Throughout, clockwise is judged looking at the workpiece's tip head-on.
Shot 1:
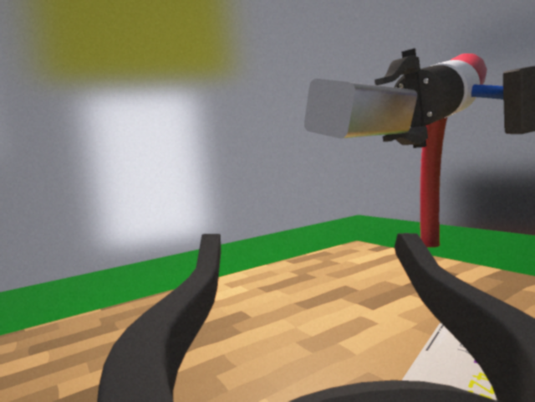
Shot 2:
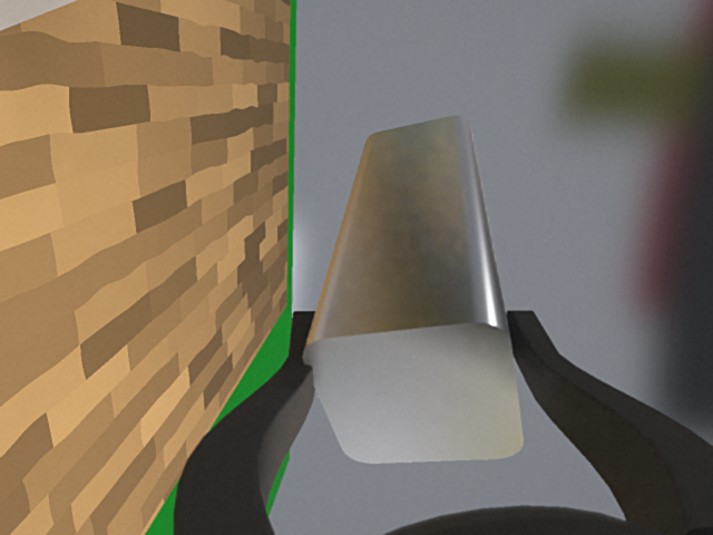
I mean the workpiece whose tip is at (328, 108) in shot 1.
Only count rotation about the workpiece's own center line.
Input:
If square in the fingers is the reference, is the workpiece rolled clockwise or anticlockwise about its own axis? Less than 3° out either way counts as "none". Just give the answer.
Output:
clockwise

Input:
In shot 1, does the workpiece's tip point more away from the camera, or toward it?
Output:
toward

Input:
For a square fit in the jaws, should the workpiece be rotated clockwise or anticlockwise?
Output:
anticlockwise
